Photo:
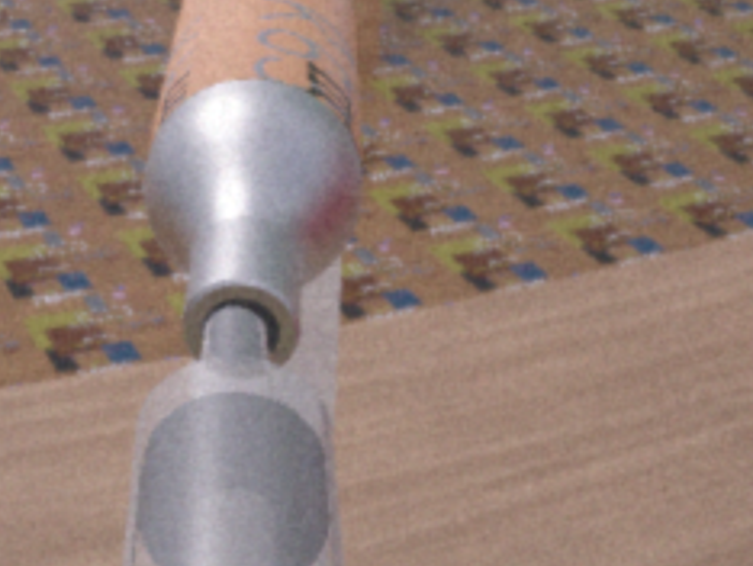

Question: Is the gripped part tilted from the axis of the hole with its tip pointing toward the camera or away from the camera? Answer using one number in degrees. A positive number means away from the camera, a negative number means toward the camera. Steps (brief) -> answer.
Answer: If it were straight, the gripped part would be seen about 31° from end-on
It's seen about 30° from end-on
Its tail end leans 31 - 30 = 1° toward the camera, so its tip points away from the camera
Answer: 1

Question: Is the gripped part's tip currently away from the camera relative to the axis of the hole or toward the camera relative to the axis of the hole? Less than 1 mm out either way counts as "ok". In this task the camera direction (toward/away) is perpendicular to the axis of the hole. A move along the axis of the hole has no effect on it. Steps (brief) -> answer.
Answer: Tip at (235, 333), hole at (240, 331)
Gap along the axis ≈ 19.5 mm
Pushed straight in, it lands at (246, 213)
Its miss has a component of 118.2 px toward the camera
Scale that way ≈ 10.41 px/mm
Offset = 118.2 / 10.41 = 11.4 mm
Answer: Toward

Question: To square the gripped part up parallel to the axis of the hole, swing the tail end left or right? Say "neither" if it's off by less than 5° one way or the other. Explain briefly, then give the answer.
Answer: Tip at (235, 333)
20 mm back along its center line: (234, 489)
If it were straight, that would be at (220, 493)
The difference has a component of 13.0 px right
At about 16.22 px/mm, that's 13.0 / 16.22 = 0.8 mm
Its tail end leans asin(0.8 / 20) = 2° that way, so its tip points left
Answer: neither
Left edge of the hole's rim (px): (201, 328)
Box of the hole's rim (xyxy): [201, 298, 279, 364]
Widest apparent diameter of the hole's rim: 79 px
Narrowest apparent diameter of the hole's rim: 66 px
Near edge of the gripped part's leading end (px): (237, 307)
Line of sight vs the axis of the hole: 31°
